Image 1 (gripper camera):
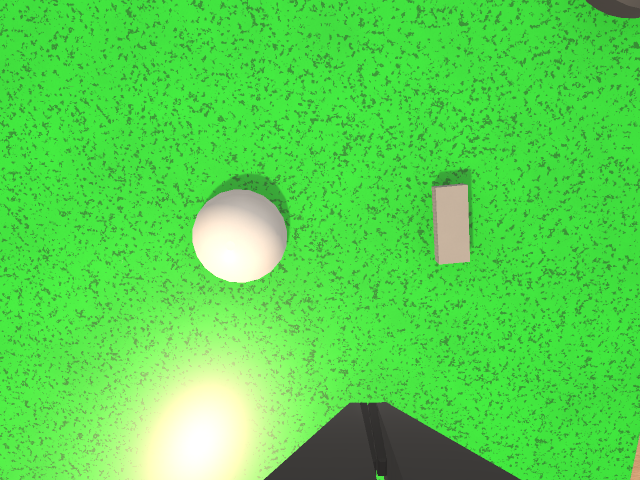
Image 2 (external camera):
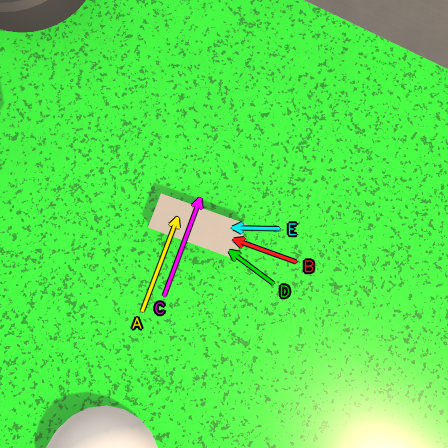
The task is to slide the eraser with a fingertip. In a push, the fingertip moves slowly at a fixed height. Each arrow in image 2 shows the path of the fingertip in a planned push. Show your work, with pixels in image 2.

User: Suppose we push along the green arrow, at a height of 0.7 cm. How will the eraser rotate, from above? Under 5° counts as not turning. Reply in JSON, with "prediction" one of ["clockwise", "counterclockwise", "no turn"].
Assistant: Center of mass: [198, 226]
Path: [272, 283] to [230, 251]
The line of the push goes through the center of mass.
That leaves almost no lever to turn it.
Answer: {"prediction": "no turn"}
